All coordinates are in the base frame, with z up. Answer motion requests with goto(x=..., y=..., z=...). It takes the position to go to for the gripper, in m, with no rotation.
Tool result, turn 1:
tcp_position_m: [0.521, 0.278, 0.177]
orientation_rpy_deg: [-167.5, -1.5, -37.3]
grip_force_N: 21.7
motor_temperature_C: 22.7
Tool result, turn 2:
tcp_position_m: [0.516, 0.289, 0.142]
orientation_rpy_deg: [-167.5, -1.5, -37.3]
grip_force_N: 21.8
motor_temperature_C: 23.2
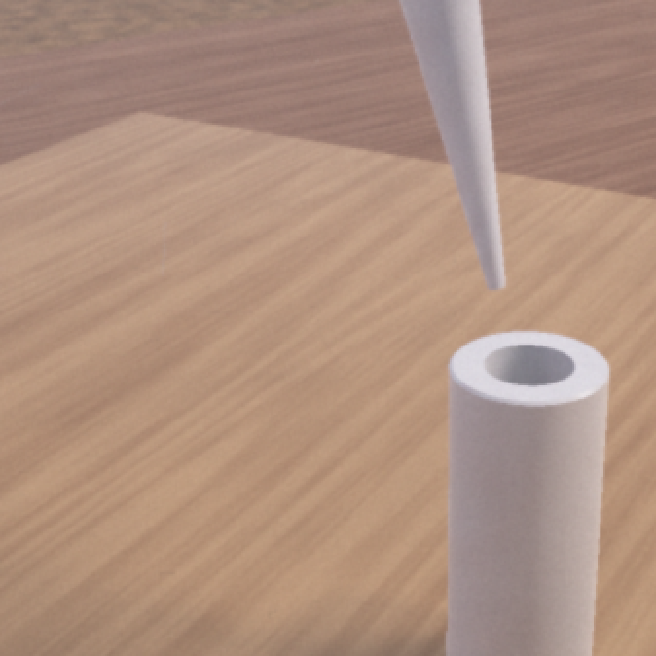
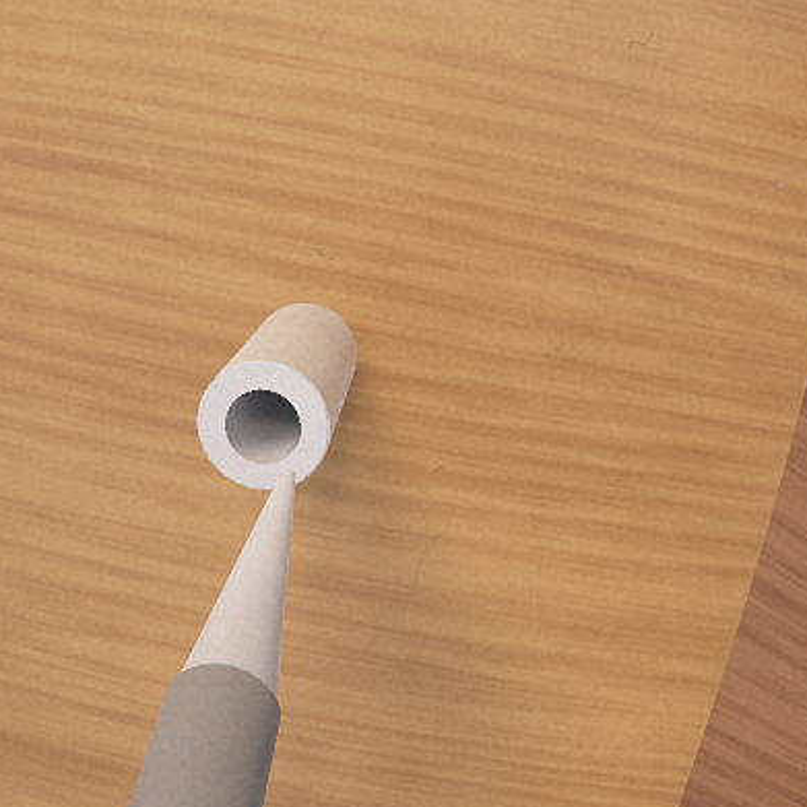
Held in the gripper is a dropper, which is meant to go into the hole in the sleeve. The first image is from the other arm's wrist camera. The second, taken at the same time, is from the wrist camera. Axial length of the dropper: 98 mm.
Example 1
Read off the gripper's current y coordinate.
0.289 m
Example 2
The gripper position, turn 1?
[0.521, 0.278, 0.177]
